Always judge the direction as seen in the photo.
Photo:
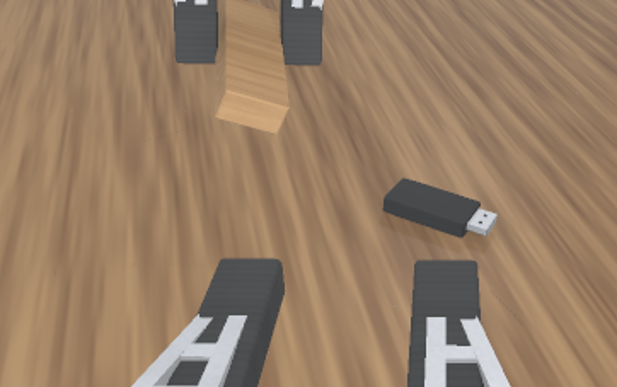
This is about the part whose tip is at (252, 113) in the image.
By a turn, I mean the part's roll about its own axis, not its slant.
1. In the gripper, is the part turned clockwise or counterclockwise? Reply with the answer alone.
clockwise

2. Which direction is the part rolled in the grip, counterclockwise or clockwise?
clockwise

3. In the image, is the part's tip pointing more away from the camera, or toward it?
toward
